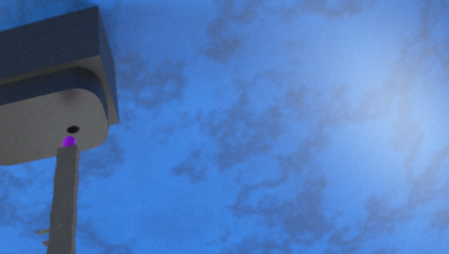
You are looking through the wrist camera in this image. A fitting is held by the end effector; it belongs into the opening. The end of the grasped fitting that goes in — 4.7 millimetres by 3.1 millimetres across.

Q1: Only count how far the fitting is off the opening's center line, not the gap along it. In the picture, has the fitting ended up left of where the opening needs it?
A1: Yes
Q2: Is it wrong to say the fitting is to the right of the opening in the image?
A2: Yes
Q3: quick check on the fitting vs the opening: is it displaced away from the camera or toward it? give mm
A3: toward the camera, 5 mm
